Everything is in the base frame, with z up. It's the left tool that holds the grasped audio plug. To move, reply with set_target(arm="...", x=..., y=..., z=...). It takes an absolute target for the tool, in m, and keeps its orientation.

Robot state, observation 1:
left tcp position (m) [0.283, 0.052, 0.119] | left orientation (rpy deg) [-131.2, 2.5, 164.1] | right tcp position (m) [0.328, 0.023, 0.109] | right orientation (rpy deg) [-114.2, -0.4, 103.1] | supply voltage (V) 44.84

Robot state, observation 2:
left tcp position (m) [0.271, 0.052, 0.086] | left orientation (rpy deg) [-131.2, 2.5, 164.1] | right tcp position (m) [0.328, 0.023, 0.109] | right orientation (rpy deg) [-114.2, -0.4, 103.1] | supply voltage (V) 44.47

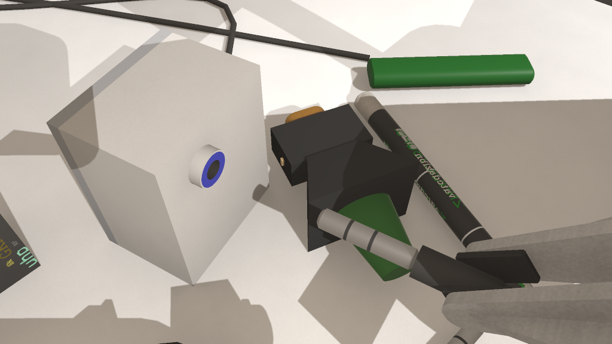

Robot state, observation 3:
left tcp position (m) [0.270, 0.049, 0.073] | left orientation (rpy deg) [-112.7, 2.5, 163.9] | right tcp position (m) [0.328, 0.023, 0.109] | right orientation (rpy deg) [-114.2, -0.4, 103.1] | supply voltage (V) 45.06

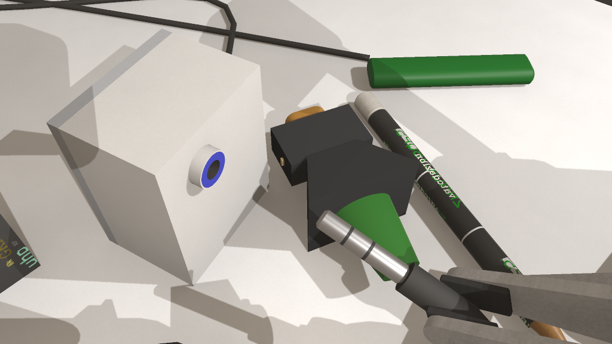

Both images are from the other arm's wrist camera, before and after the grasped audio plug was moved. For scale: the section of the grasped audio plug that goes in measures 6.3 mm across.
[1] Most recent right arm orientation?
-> [-114.2, -0.4, 103.1]
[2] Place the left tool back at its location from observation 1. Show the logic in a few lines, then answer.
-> Now at [0.270, 0.049, 0.073]
Move by [0.013, 0.003, 0.046]
x: 0.270 + 0.013 = 0.283
y: 0.049 + 0.003 = 0.052
z: 0.073 + 0.046 = 0.119
Final answer: set_target(arm="left", x=0.283, y=0.052, z=0.119)
